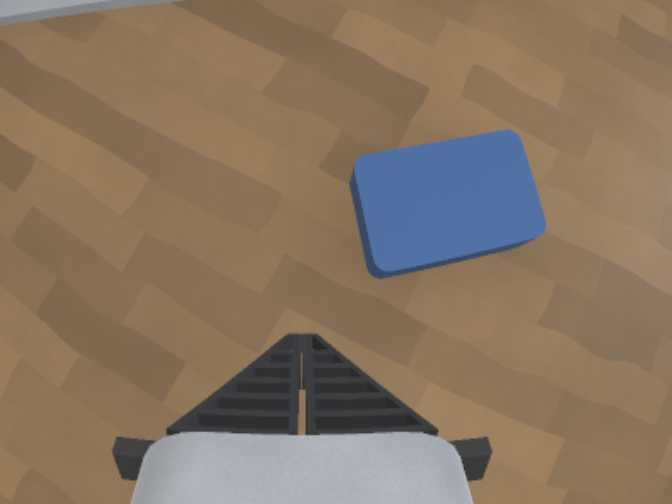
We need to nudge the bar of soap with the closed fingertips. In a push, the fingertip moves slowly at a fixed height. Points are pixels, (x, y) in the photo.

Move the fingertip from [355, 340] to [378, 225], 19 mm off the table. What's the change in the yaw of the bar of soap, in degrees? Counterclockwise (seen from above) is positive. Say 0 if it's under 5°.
-14
